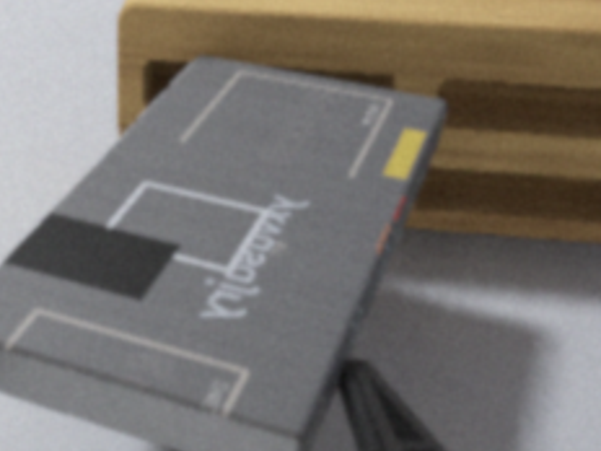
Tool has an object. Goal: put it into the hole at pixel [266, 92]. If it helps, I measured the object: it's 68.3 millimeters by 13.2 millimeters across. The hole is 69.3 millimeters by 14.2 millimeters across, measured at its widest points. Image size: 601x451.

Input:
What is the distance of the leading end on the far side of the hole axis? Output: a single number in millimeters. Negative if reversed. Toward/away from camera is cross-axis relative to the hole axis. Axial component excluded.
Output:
-2.1

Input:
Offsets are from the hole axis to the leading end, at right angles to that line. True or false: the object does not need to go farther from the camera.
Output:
False

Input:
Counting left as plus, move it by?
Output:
13.3 mm

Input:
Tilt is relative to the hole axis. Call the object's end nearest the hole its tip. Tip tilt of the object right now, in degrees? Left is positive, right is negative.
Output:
-16°

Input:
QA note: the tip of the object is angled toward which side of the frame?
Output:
Right
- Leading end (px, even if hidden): (315, 99)
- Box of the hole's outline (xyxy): [143, 59, 396, 124]
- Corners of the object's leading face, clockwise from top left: (198, 56), (447, 102), (437, 144), (197, 96)
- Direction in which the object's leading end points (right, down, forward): [0.40, -0.62, 0.67]
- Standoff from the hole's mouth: 10.0 mm
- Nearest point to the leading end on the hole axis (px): (265, 107)
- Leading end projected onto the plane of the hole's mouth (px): (314, 84)
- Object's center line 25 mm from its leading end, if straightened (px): (316, 141)
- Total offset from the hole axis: 13.4 mm
